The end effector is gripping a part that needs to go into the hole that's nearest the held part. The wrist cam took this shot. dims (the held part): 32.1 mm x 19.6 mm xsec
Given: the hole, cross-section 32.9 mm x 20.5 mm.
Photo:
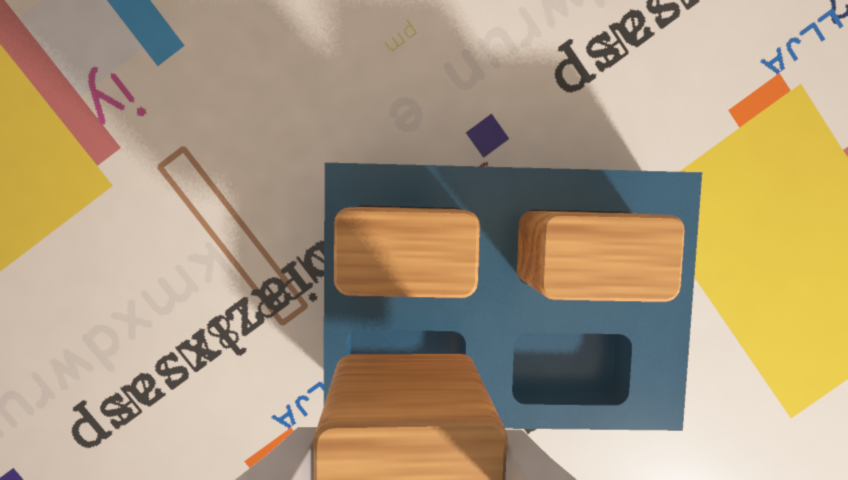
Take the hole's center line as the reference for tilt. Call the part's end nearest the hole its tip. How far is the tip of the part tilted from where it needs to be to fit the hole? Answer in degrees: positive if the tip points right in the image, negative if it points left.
-3°

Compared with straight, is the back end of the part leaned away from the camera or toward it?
Away from the camera
